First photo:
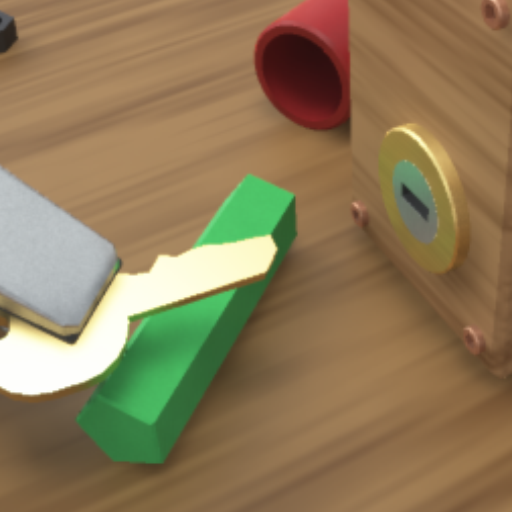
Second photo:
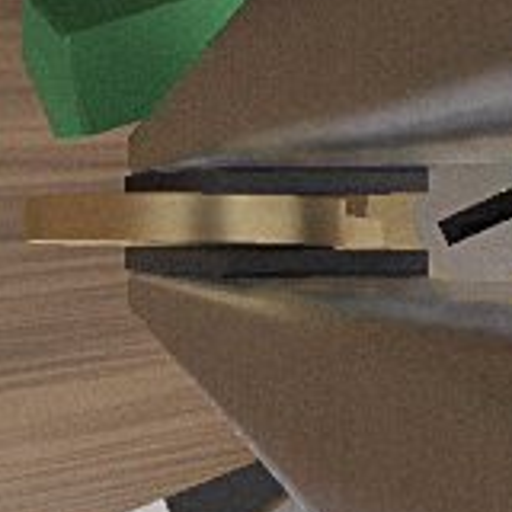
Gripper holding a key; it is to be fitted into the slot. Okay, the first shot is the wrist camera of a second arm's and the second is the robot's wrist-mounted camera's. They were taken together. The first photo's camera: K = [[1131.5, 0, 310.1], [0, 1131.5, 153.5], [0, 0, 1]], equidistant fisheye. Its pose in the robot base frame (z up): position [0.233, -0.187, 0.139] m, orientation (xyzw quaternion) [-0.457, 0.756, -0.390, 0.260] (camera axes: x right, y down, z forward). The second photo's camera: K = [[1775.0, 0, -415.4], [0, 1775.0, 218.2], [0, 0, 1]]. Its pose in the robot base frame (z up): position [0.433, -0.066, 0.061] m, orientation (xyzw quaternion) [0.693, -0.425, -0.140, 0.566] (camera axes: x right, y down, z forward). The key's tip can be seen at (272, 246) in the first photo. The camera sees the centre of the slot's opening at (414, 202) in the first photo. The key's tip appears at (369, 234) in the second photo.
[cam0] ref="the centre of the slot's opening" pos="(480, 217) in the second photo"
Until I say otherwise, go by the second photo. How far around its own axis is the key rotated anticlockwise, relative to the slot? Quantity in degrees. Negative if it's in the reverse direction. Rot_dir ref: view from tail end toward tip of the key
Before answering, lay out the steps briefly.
Across its tip, its midline runs from (369, 247) to (369, 220)
Matched to the slot, that would run from (375, 246) to (363, 221)
So it's rolled about 25° clockwise
Answer: -25

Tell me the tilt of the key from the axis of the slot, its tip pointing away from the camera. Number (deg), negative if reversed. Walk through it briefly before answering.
Tip at (369, 234)
30 mm back along its center line: (221, 224)
If it were straight, that would be at (212, 236)
The difference has a component of 9.0 px nearer to the camera
At about 10.72 px/mm, that's 9.0 / 10.72 = 0.8 mm
Its tail end leans asin(0.8 / 30) = 2° that way, so its tip points further from the camera
Answer: 2

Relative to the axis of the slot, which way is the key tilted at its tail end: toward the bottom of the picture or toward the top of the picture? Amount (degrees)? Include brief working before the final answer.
Tip at (369, 234)
30 mm back along its center line: (221, 224)
If it were straight, that would be at (212, 236)
The difference has a component of 11.8 px toward the top of the picture
At about 11.52 px/mm, that's 11.8 / 11.52 = 1.0 mm
Its tail end leans asin(1.0 / 30) = 2° that way, so its tip points toward the bottom of the picture
Answer: Up, 2°

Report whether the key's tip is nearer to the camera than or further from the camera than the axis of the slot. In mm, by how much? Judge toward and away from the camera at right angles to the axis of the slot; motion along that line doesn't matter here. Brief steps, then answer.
The second photo: tip at (369, 234), slot at (480, 217)
The first photo: tip at (272, 246), slot at (414, 202)
Let g be the gap along the axis, d the offset away from the second photo's camera, and s the offset downward in the second photo
s ≈ 1.7 mm
In the second photo it looks 9.7 mm out along the axis: 0.37 g + 0.93 d - 0.01 s = 9.7
In the first photo it looks 23.2 mm out along the axis: 0.91 g - 0.17 d - 0.38 s = 23.2
Solving: g = 26.2 mm, d = 0.0 mm
Answer: 0.0 mm

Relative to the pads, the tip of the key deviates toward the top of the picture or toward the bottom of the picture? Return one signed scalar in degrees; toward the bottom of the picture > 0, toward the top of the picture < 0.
2

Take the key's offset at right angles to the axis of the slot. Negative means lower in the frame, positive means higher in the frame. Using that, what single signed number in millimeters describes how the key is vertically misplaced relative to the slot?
-1.7 mm

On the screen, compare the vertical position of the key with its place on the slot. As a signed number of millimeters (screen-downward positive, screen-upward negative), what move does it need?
-1.7 mm
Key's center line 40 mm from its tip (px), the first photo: (26, 324)
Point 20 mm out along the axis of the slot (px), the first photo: (307, 238)
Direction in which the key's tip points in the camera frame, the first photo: [0.91, -0.27, 0.31]
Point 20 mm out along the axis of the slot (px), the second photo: (398, 217)
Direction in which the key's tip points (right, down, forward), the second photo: [0.73, 0.03, 0.68]
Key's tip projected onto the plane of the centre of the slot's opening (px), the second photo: (480, 232)
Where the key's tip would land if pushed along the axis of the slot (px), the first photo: (417, 197)

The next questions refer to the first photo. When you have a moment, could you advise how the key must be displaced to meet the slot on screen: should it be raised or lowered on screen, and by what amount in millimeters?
Lowered, 0.6 mm
